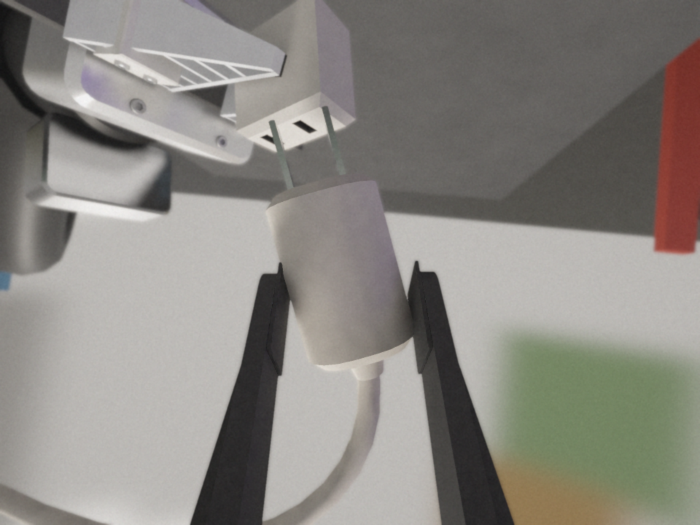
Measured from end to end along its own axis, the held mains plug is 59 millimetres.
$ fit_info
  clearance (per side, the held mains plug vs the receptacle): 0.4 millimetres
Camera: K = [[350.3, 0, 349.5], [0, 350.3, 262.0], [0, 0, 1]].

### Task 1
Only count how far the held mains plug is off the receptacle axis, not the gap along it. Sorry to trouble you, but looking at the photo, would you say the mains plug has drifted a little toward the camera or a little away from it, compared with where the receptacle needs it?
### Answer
toward
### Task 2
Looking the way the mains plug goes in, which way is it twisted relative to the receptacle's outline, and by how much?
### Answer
Clockwise, 32°
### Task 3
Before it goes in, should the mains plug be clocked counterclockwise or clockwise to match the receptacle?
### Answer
counterclockwise
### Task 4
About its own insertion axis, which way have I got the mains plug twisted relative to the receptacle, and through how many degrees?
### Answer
Clockwise, through 32 degrees.
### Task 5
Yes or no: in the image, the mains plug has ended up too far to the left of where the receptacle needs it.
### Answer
No
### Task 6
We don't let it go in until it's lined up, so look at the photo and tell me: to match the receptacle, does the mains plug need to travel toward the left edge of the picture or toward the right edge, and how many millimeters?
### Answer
Toward the left edge, 3.1 mm
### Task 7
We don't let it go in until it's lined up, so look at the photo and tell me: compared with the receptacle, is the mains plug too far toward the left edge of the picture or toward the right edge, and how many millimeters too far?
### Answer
Toward the right edge, 3.1 mm
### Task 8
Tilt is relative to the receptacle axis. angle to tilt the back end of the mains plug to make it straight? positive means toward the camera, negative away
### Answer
+8°
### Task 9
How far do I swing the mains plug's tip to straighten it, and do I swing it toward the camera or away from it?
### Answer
8°, away from the camera
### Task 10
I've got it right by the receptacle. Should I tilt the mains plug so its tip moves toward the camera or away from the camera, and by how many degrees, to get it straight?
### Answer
Tip away from the camera, 8°
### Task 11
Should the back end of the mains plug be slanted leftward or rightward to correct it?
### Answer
It should be slanted leftward.
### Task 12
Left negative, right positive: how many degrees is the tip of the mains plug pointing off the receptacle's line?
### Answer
-13°
